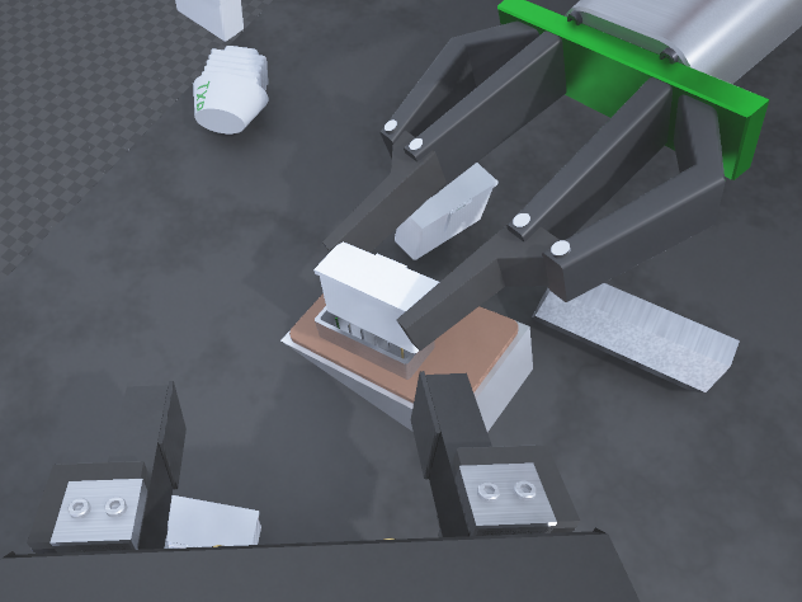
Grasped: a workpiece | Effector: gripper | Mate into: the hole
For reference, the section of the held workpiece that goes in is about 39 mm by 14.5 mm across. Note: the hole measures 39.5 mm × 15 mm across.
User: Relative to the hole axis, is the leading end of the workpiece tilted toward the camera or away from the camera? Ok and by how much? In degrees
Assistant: Away, 2°
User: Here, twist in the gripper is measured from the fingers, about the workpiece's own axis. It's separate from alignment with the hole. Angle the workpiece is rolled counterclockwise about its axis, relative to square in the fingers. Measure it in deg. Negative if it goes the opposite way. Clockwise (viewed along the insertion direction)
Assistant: +22
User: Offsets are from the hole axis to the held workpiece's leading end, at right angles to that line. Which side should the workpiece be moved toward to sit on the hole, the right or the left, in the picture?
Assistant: left
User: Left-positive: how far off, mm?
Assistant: -3 mm
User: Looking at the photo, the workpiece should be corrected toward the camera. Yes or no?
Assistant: No
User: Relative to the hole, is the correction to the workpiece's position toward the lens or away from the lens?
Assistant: Away from the lens
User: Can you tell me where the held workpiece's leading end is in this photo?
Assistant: (380, 318)
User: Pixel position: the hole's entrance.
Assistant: (372, 324)
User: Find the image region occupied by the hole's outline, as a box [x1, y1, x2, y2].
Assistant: [318, 292, 429, 360]
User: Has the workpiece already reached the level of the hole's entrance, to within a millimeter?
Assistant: No
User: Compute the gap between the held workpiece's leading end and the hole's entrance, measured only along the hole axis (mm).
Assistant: 5 mm
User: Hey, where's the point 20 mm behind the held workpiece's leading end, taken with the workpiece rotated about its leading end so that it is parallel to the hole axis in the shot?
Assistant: (374, 277)
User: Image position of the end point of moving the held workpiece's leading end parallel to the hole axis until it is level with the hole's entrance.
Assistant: (381, 327)
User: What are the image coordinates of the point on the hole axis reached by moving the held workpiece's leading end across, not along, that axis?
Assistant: (370, 315)
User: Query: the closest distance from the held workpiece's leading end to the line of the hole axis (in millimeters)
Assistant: 4 mm
